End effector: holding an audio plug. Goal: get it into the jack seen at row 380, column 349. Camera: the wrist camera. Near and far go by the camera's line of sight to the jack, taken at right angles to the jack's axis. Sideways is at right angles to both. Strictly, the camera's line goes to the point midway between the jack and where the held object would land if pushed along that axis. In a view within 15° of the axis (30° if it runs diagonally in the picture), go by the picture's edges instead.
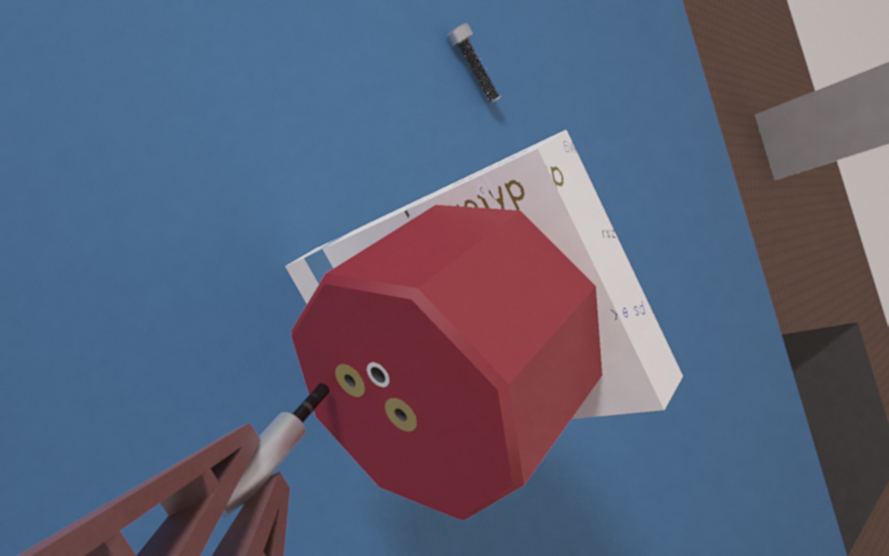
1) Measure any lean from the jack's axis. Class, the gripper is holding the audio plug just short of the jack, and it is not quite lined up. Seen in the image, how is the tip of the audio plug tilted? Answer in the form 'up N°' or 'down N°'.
up 8°
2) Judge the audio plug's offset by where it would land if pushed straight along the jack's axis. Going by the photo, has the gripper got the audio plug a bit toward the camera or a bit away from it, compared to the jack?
A bit away from the camera, 8.5 mm.
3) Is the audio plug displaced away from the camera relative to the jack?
Yes
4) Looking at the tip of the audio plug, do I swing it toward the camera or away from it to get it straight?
Toward
